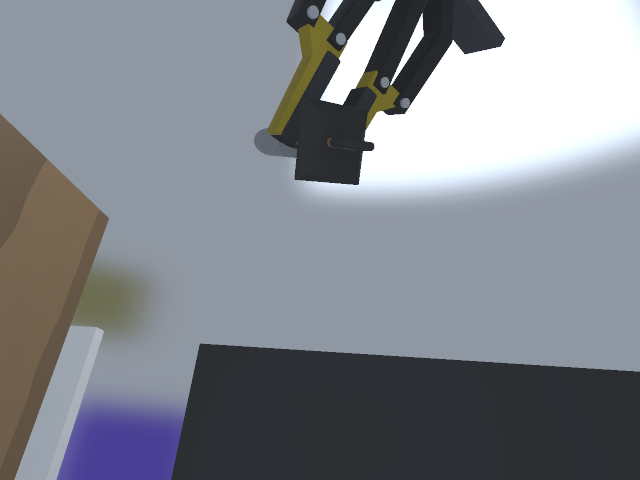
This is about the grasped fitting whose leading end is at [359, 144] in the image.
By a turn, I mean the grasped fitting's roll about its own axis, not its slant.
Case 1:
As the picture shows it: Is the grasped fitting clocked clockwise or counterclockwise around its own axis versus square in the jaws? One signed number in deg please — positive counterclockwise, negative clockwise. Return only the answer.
26
